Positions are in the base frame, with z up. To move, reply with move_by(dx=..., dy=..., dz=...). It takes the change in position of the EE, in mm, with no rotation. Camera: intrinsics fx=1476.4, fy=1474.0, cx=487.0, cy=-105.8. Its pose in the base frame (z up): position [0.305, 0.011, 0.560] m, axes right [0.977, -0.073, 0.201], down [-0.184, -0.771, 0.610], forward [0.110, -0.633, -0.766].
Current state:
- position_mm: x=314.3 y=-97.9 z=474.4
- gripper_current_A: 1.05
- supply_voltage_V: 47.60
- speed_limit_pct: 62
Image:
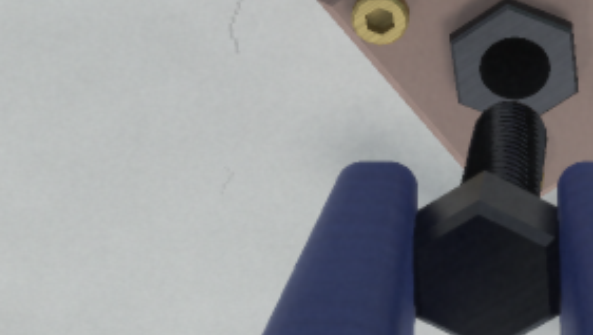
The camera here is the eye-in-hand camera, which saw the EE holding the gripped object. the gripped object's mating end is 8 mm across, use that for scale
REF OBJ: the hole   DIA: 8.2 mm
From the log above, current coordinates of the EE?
x=314.3 y=-97.9 z=474.4
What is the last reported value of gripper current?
1.05 A
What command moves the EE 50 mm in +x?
move_by(dx=50.0, dy=0.0, dz=0.0)
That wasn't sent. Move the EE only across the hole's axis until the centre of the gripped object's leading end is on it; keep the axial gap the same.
move_by(dx=0.7, dy=-0.2, dz=0.2)
